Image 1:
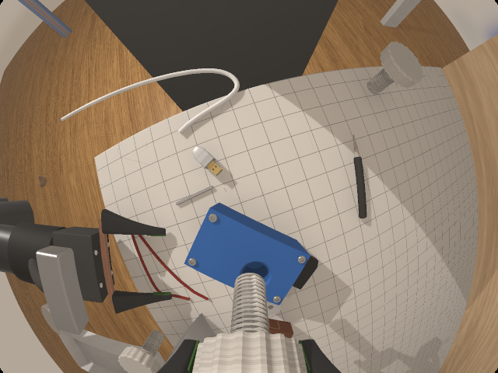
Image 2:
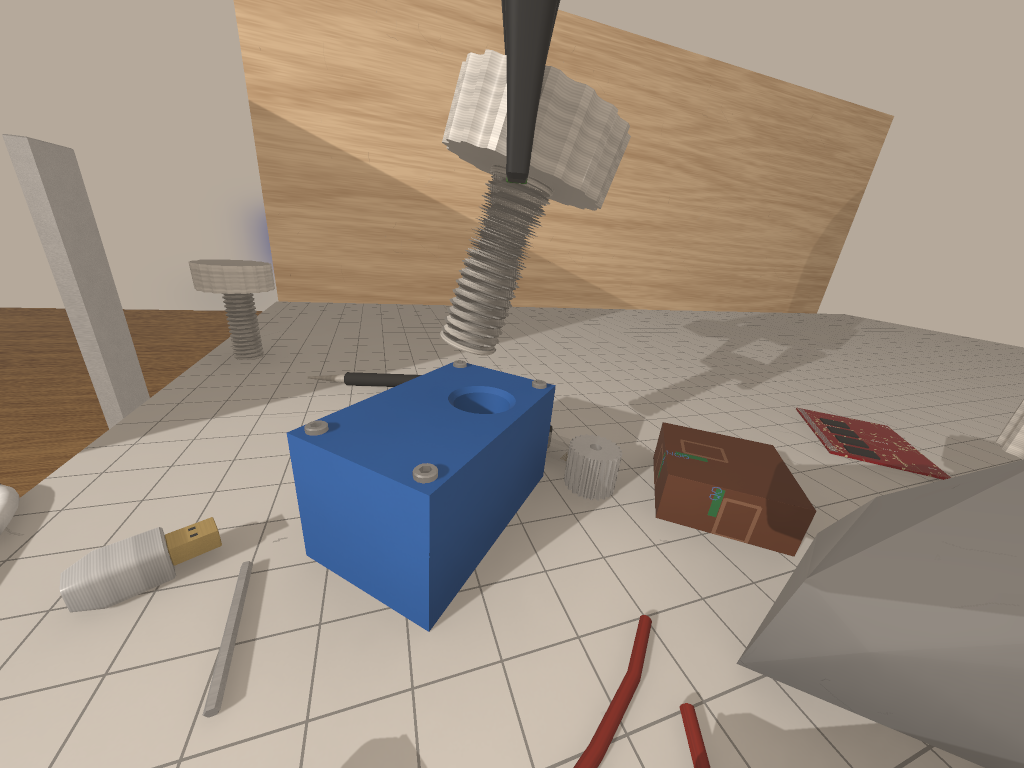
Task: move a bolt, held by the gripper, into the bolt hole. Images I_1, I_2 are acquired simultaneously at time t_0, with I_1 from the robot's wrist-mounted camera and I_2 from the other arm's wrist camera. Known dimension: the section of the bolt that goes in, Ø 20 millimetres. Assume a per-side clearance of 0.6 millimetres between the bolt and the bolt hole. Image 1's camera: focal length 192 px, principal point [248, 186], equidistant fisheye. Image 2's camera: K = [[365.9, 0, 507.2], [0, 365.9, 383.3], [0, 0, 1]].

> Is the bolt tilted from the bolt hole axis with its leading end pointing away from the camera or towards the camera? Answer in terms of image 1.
towards
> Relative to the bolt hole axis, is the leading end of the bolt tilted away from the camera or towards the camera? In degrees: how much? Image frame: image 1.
16° towards
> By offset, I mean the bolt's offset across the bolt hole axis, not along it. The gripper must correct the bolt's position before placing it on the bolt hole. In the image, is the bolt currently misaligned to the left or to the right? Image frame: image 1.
To the left
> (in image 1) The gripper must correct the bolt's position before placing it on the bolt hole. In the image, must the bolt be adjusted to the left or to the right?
To the right
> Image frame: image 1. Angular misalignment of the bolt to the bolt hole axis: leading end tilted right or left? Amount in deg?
1° right
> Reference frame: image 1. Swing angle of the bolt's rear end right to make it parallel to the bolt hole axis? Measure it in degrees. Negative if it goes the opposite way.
1
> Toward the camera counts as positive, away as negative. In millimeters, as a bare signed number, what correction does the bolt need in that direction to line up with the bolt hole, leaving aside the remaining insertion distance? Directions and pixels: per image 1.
-6.1
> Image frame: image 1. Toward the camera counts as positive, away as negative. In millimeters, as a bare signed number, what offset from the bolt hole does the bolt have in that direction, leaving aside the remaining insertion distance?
6.1
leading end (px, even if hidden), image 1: [249, 282]
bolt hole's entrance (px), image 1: [255, 275]
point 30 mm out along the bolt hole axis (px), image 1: [257, 296]
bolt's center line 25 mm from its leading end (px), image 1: [249, 312]
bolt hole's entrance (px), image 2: [482, 398]
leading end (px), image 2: [467, 343]
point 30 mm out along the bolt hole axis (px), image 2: [487, 319]
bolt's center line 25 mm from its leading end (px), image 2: [491, 271]
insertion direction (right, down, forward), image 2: [-0.08, 0.93, 0.37]
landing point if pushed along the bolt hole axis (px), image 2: [465, 402]
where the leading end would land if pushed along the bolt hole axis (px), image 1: [249, 269]
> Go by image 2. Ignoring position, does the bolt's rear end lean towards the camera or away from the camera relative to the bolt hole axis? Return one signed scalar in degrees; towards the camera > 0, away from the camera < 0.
1
